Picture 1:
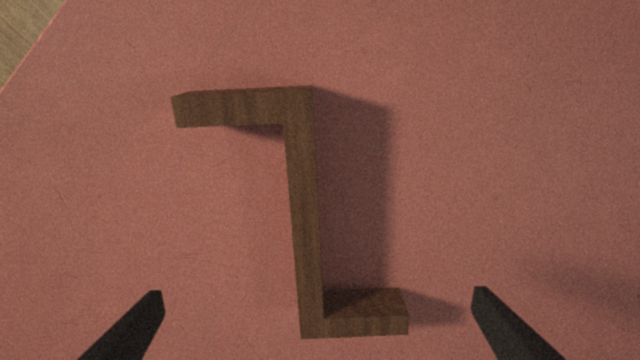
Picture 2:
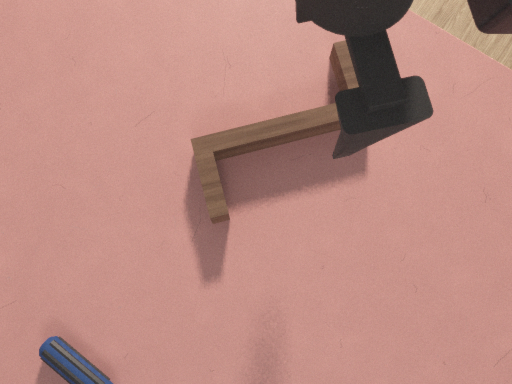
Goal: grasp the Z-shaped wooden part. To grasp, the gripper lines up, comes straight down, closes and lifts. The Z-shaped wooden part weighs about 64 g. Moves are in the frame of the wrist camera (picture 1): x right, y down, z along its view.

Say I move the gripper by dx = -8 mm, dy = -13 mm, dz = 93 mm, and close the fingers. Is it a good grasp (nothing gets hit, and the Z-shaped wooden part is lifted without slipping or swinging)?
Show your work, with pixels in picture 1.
Open fingertips: [222, 222] and [388, 220]
Their height above the table: 16 mm
Way in: clear.
The fingers overlap it by 11 mm from their tips.
Width at the pads: 15 mm
Once gripped, the pads press on it head-on.
Weight: about 64 g
Center of mass: [306, 220], 0 mm horizontally from the middle of where it's gripped
The pads can hold that.
Answer: Yes
